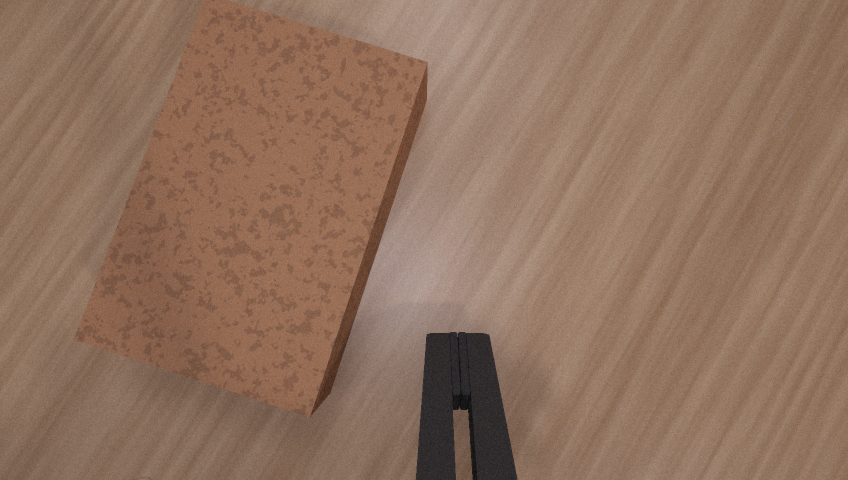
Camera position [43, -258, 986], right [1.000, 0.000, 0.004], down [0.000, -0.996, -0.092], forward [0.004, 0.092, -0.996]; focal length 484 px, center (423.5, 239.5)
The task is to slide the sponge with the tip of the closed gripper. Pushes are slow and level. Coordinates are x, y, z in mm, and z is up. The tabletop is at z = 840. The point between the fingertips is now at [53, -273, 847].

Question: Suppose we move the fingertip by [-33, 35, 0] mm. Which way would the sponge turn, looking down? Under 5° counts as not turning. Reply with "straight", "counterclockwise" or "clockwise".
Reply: counterclockwise

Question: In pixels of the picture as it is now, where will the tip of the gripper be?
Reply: [343, 216]
